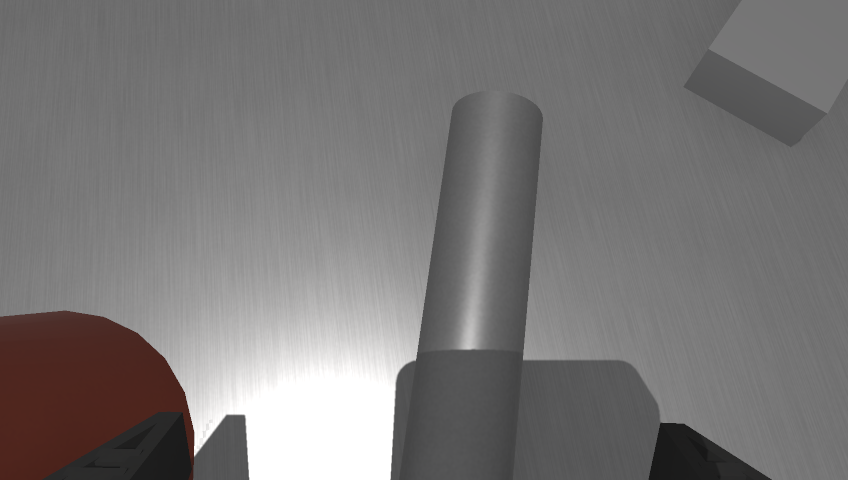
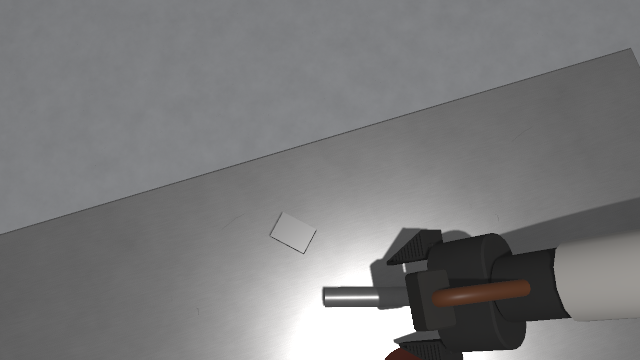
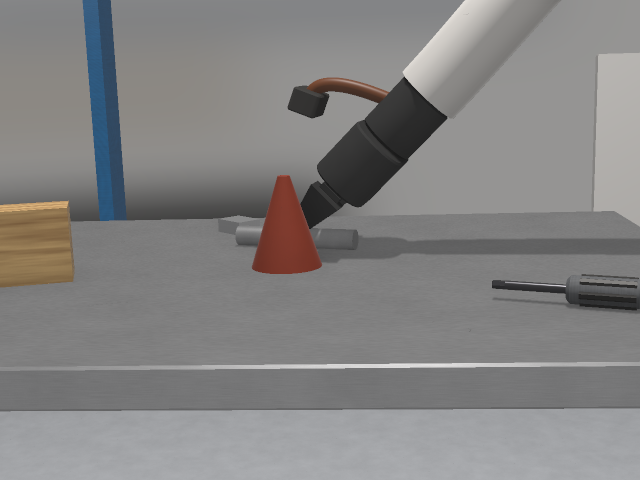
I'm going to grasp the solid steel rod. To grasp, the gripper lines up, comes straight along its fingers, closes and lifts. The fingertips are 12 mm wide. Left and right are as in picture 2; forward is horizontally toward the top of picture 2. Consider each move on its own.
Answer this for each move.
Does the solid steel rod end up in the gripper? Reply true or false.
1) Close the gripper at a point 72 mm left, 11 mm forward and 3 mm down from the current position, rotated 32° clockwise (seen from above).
false
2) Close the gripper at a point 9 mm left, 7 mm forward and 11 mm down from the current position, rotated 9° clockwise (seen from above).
true
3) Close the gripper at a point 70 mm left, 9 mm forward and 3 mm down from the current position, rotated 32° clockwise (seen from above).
false
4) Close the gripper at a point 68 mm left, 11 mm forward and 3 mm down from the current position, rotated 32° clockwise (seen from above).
false
